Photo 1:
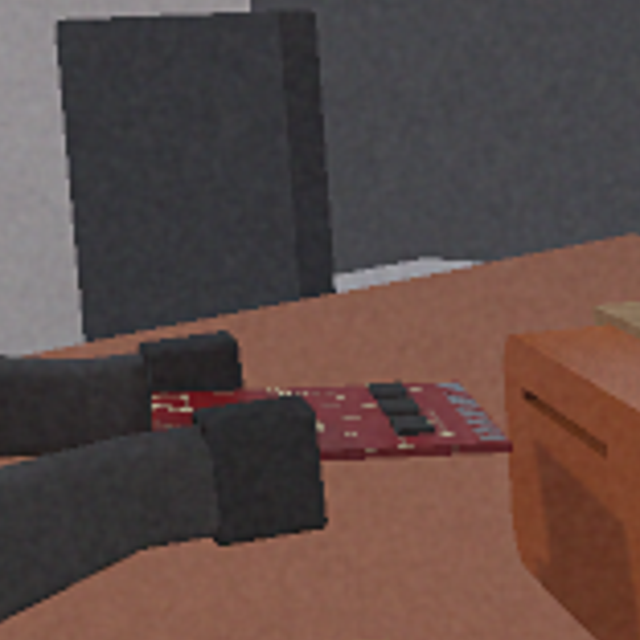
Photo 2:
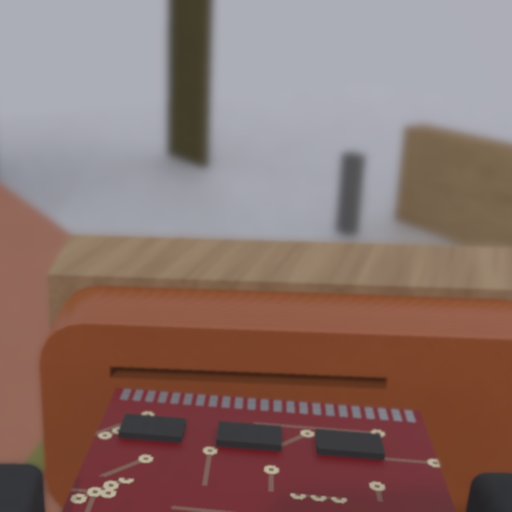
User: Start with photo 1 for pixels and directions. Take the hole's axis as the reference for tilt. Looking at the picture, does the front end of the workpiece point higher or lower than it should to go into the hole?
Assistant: lower
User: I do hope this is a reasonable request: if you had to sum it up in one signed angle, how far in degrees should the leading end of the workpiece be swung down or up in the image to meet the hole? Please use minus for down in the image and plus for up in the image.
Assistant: +4°
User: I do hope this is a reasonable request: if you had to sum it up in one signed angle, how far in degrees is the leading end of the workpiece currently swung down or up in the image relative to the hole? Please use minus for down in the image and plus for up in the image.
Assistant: -4°
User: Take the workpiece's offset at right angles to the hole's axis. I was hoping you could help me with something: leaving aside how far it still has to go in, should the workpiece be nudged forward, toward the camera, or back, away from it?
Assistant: back
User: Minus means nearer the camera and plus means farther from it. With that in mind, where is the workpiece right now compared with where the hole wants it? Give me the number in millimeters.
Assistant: -2.9 mm
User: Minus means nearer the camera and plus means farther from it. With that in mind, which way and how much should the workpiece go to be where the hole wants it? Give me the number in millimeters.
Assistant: +2.9 mm
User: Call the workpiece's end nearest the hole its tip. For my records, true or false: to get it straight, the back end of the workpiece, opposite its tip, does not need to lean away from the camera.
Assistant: True
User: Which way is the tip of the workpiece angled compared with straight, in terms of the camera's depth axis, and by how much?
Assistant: Toward the camera, 3°
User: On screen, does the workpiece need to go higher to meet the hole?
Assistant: No
